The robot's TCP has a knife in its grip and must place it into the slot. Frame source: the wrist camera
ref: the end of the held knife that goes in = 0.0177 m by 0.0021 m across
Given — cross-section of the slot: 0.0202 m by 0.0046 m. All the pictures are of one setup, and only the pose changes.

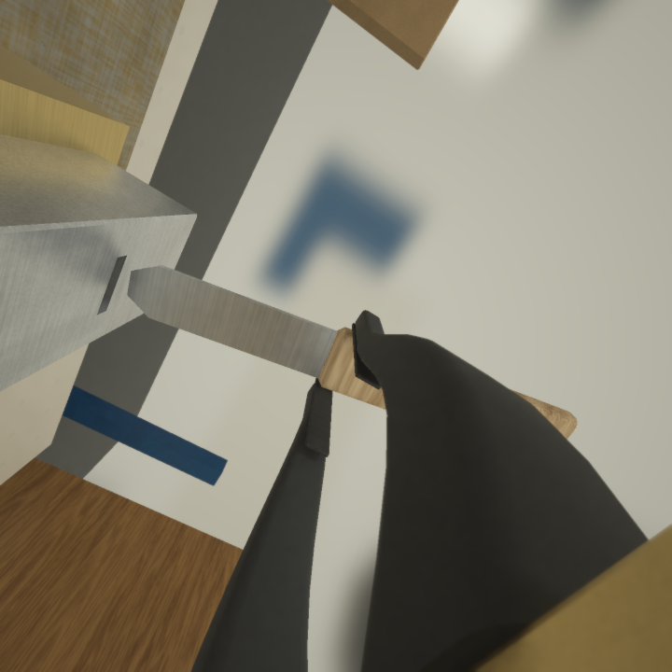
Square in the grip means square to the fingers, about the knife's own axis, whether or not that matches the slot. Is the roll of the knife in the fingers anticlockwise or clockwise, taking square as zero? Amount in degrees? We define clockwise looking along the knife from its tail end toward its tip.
0 degrees
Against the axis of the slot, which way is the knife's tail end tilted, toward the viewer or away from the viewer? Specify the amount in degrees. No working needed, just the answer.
Toward, 5 degrees
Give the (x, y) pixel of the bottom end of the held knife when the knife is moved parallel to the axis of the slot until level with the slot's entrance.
(123, 279)

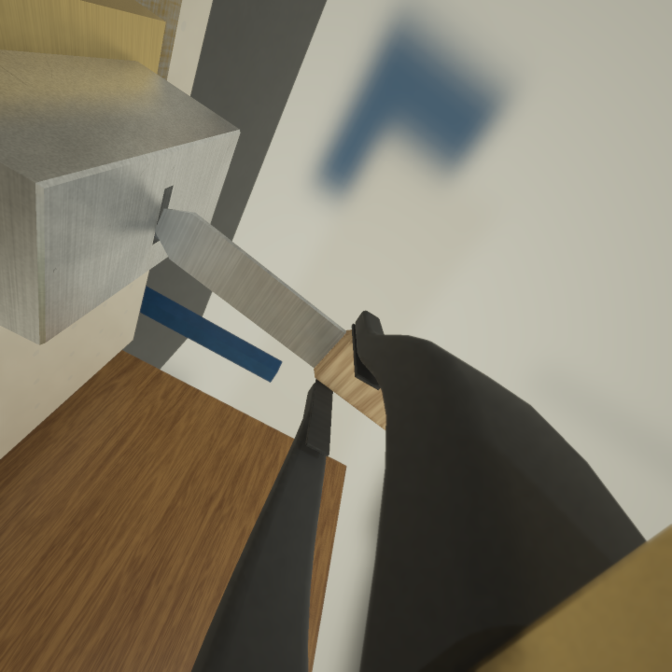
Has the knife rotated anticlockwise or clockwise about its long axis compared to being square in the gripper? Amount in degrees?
Anticlockwise, 10 degrees
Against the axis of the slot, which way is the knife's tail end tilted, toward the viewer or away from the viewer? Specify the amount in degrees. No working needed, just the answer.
Toward, 2 degrees
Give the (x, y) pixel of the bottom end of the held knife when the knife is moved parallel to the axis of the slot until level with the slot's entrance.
(158, 218)

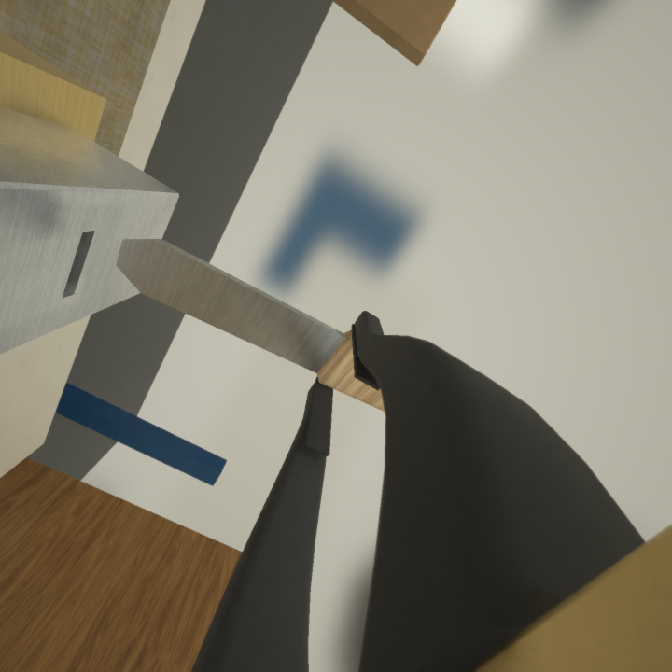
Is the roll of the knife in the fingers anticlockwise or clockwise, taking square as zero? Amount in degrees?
Anticlockwise, 11 degrees
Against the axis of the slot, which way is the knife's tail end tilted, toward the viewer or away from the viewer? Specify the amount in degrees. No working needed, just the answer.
Away, 10 degrees
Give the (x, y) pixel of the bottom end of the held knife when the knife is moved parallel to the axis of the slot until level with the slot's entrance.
(88, 234)
